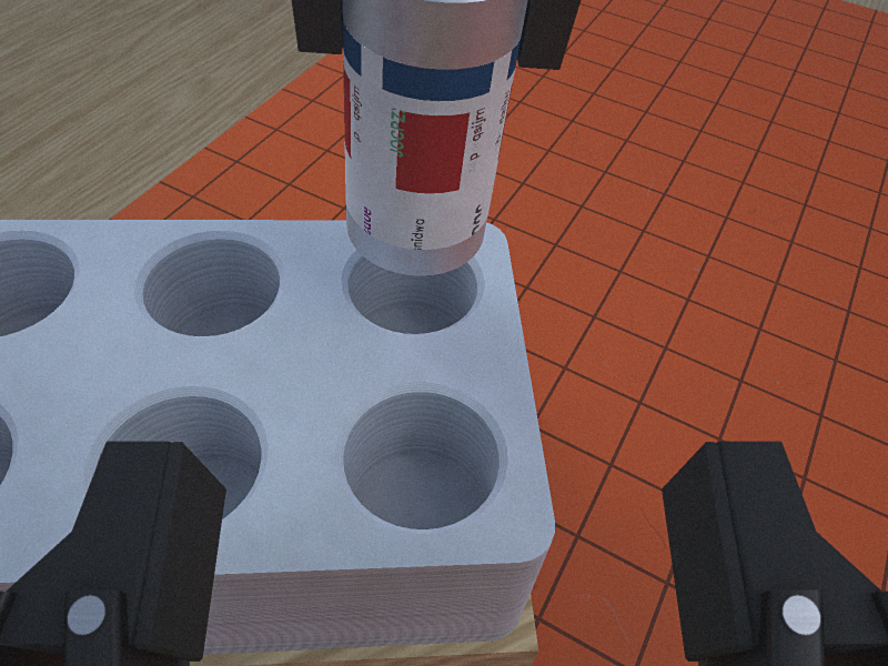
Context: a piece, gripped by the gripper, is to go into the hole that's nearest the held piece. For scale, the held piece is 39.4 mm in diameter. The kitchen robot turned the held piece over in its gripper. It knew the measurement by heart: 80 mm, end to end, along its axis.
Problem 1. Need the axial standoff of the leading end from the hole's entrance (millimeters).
26.6 mm
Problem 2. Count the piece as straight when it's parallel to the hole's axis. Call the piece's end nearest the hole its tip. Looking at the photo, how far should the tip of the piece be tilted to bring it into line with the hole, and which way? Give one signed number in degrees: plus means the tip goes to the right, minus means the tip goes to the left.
2°
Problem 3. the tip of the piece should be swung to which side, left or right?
right
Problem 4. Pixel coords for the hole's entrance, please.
(413, 279)
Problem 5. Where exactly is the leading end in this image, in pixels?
(415, 229)
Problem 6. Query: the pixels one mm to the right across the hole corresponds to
3.1
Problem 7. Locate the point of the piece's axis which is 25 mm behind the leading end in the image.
(421, 160)
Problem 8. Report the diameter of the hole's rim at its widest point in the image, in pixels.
130 px
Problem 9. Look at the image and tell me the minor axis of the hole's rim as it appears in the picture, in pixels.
94 px
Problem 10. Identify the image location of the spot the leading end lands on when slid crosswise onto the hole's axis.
(415, 216)
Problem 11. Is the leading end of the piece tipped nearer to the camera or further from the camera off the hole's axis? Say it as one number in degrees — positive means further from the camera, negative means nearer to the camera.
1
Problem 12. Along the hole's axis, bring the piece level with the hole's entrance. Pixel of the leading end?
(413, 292)
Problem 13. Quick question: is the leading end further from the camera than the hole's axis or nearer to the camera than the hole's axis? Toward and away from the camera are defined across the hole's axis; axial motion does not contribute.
nearer
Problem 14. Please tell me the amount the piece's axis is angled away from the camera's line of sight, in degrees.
46°
